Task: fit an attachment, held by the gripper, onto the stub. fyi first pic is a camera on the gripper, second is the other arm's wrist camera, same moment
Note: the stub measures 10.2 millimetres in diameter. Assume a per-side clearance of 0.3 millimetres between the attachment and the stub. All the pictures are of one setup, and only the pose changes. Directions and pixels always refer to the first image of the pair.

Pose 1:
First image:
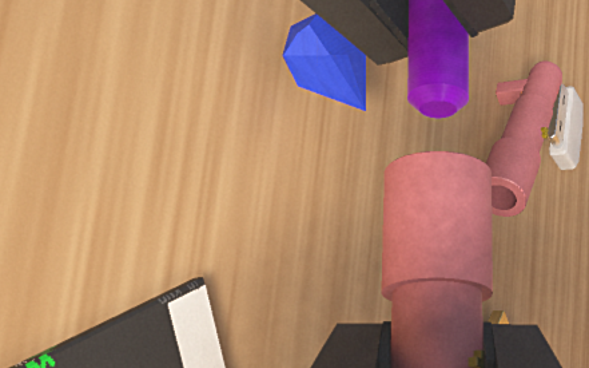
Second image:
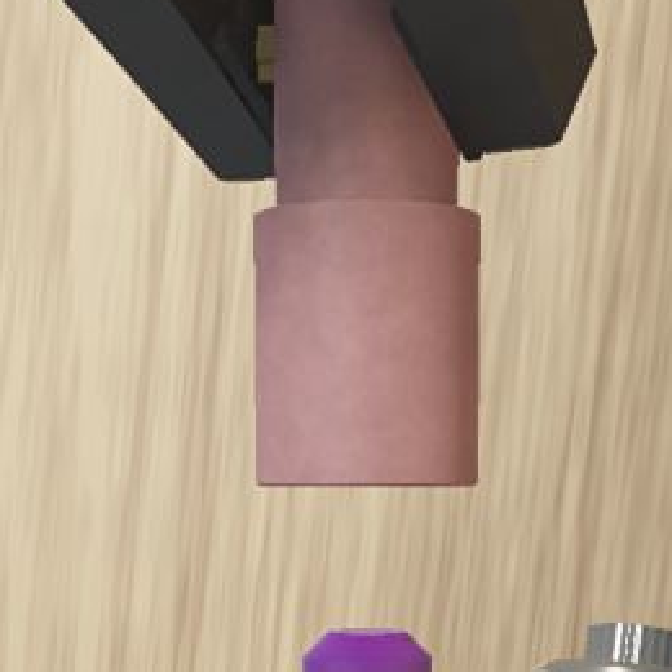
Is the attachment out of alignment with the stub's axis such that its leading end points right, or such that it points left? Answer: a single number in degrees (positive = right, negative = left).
0
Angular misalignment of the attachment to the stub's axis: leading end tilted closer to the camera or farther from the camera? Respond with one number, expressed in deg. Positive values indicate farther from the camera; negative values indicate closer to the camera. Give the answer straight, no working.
0
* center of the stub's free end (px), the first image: (438, 109)
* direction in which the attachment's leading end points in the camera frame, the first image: [0.01, -0.96, 0.29]
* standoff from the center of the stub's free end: 11.2 mm

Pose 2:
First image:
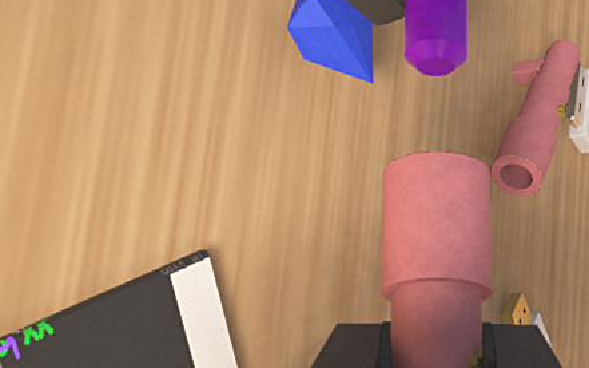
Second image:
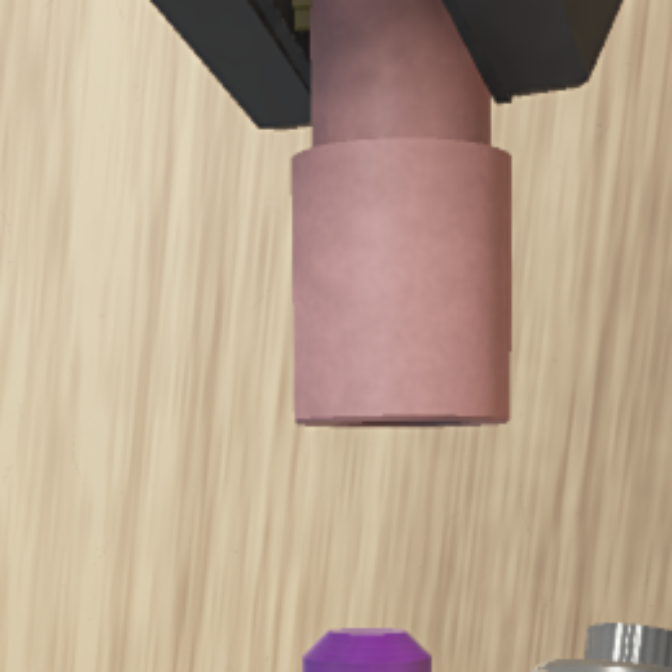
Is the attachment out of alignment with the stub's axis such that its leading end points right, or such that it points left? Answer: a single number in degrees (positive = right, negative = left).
0
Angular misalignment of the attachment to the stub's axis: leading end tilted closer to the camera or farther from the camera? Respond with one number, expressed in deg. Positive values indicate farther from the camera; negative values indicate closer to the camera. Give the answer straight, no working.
0
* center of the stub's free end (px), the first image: (435, 66)
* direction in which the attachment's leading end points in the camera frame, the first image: [0.00, -0.96, 0.29]
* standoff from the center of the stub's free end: 16.2 mm

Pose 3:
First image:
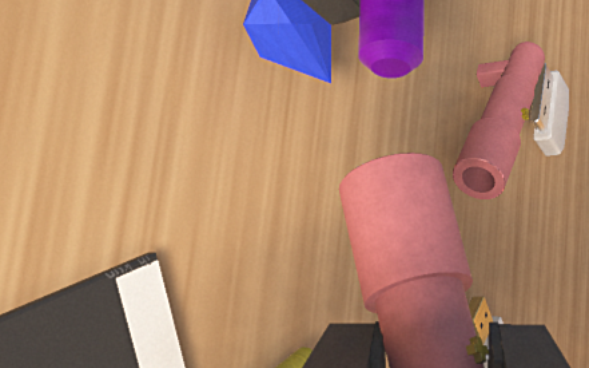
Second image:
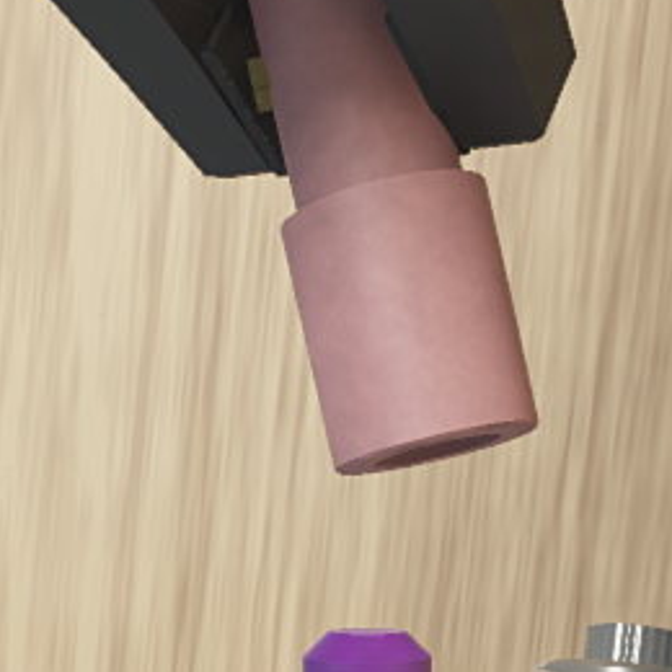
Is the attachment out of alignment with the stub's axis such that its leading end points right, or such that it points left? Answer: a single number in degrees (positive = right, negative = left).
-14
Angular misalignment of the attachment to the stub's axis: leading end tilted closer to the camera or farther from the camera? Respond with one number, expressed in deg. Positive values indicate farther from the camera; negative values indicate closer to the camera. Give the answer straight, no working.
3
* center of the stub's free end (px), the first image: (390, 68)
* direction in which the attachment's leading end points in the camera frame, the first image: [-0.23, -0.92, 0.32]
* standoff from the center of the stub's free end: 14.1 mm

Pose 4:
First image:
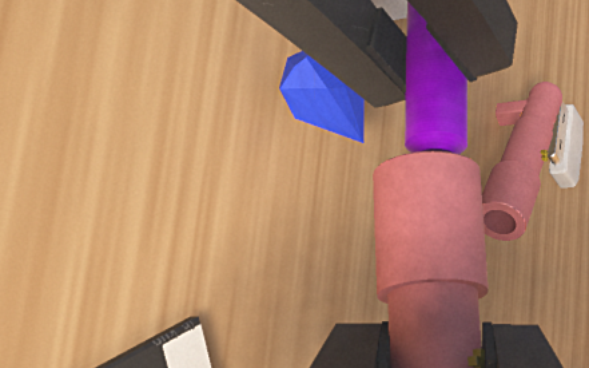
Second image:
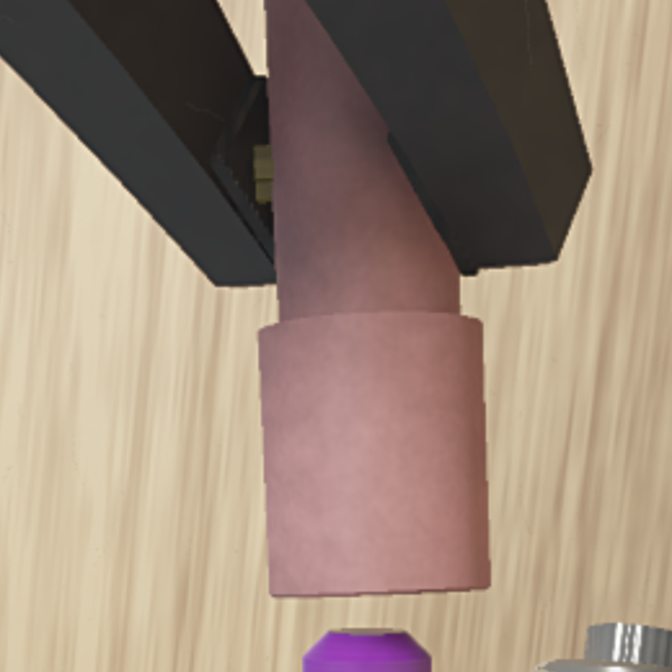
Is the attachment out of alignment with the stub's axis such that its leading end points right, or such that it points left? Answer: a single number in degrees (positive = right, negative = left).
-3
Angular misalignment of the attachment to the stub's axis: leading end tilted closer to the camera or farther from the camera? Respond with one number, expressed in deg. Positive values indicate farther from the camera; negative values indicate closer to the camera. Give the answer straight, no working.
-1
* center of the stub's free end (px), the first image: (436, 156)
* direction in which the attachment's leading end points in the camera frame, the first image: [-0.05, -0.96, 0.27]
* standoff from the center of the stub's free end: 3.0 mm
